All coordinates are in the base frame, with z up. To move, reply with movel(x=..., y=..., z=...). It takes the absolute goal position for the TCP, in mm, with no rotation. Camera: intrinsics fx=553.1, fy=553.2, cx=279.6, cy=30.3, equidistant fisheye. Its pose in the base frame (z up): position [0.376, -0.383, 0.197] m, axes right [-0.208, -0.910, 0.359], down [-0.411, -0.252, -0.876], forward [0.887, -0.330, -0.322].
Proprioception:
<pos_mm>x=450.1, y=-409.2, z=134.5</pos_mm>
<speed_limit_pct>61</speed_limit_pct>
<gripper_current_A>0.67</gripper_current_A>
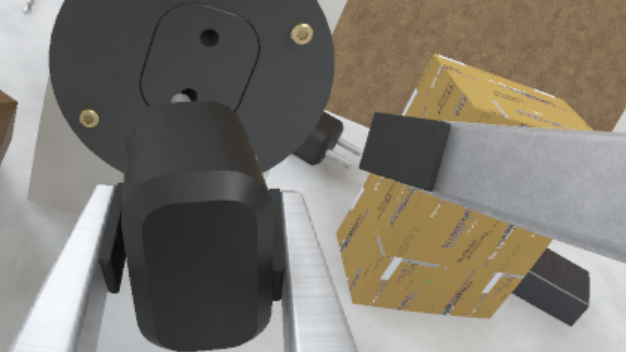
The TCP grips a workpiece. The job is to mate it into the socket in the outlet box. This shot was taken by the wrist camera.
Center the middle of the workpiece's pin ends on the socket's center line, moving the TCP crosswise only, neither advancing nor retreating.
movel(x=449.8, y=-412.4, z=135.4)

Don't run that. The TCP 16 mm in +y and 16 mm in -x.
movel(x=434.1, y=-393.2, z=134.5)

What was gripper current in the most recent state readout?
0.67 A
